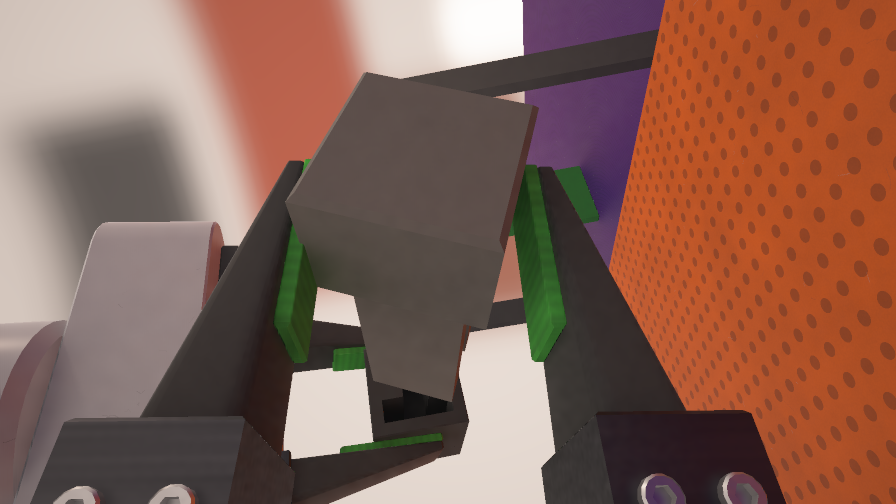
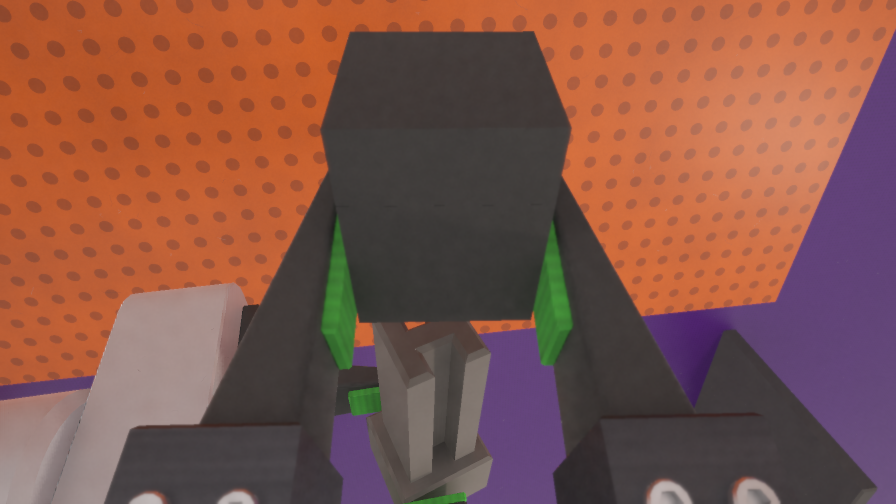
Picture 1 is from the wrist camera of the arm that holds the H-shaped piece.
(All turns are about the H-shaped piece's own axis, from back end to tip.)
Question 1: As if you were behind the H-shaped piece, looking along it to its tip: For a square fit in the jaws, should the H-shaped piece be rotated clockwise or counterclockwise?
Counterclockwise
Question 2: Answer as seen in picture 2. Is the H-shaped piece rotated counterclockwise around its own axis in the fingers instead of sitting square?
Yes
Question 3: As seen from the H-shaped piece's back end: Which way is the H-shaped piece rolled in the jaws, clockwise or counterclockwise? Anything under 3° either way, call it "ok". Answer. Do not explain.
Clockwise
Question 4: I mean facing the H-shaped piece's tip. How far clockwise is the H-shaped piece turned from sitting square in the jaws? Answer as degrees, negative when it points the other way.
-16
